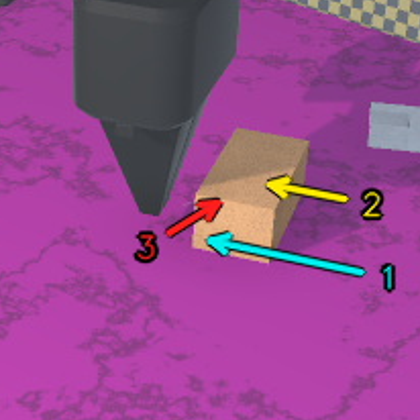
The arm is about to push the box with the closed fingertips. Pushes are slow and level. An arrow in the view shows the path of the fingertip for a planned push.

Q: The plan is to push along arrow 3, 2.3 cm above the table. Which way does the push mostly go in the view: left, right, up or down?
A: right

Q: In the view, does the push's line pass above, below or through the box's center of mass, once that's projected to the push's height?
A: Through it

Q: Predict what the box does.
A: It slides along with almost no turn.
